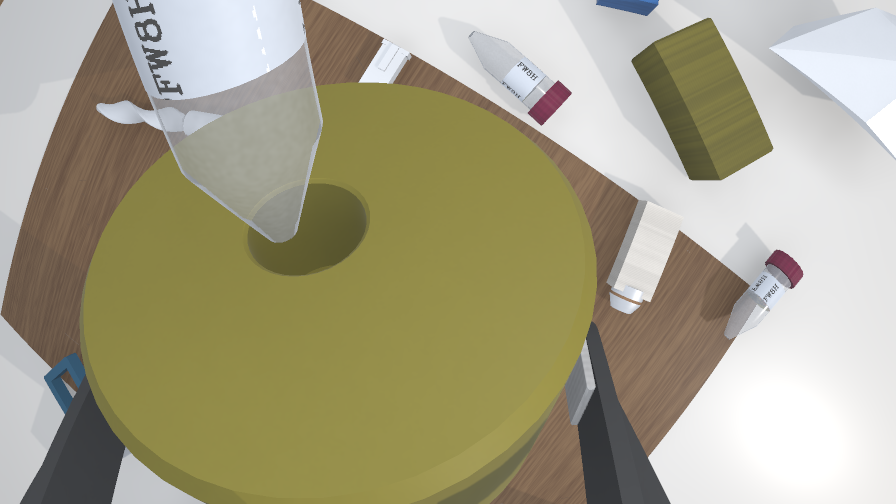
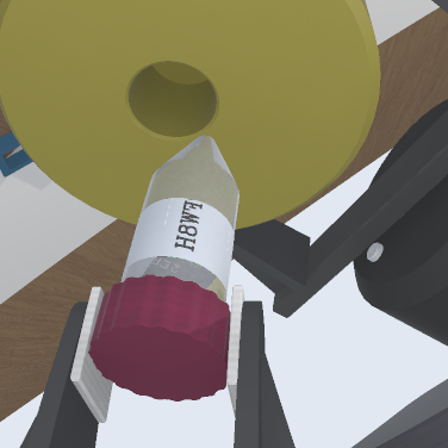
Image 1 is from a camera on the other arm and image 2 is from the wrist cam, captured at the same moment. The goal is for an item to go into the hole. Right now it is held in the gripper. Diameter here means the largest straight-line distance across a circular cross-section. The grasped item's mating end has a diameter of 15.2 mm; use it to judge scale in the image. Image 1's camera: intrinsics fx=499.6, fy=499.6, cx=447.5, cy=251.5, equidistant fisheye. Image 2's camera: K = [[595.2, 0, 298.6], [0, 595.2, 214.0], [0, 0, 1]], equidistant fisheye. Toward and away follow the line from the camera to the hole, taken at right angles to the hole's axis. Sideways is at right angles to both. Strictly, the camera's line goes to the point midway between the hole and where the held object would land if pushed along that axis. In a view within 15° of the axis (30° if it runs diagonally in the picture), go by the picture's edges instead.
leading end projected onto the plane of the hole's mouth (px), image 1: (296, 269)
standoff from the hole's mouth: 7.6 mm
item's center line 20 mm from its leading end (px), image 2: (188, 220)
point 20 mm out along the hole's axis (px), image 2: (154, 169)
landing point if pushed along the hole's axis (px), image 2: (209, 120)
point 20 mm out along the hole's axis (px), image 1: (270, 102)
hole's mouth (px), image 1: (304, 222)
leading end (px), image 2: (205, 143)

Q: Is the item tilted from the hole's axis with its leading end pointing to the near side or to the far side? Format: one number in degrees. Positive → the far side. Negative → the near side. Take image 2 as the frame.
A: -1

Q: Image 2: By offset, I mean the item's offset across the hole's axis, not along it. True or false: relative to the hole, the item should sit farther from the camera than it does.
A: False

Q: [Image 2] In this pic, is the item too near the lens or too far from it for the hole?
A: Too far

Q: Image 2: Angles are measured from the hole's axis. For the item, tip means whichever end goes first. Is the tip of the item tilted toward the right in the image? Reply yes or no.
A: yes
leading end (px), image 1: (282, 230)

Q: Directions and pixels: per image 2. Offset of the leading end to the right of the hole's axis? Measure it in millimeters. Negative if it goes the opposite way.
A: 7.9

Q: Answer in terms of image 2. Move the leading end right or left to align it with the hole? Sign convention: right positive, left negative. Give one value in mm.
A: -7.9
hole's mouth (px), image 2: (171, 102)
